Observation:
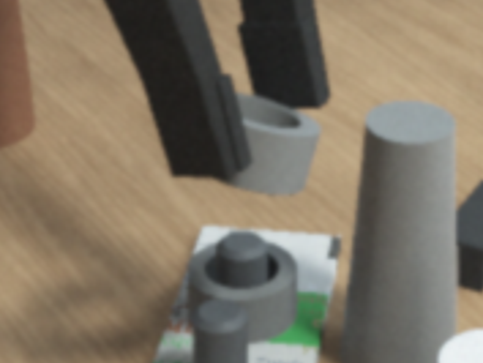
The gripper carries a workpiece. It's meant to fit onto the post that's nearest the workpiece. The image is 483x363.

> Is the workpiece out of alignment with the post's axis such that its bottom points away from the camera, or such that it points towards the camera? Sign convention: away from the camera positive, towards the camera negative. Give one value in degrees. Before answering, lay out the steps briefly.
If it were straight, the workpiece would be seen about 60° from end-on
It's seen about 73° from end-on
Its rear end leans 73 - 60 = 13° away from the camera, so its bottom points towards the camera
So: -13

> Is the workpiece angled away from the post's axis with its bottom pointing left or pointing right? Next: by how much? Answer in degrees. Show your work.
Bottom at (243, 171)
10 mm back along its center line: (253, 136)
If it were straight, that would be at (243, 138)
The difference has a component of 10.1 px right
At about 3.73 px/mm, that's 10.1 / 3.73 = 2.7 mm
Its rear end leans asin(2.7 / 10) = 16° that way, so its bottom points left
So: left, 16°

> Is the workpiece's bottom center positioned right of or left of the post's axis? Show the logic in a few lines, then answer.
Bottom at (243, 171), post at (219, 310)
Gap along the axis ≈ 44.8 mm
Pushed straight on, it lands at (245, 306)
Its miss has a component of 25.9 px right
Scale that way ≈ 3.53 px/mm
Offset = 25.9 / 3.53 = 7.3 mm
So: right

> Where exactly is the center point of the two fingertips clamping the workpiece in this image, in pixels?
(254, 134)

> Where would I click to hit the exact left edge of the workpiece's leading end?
(182, 155)

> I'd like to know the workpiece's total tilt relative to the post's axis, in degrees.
20°
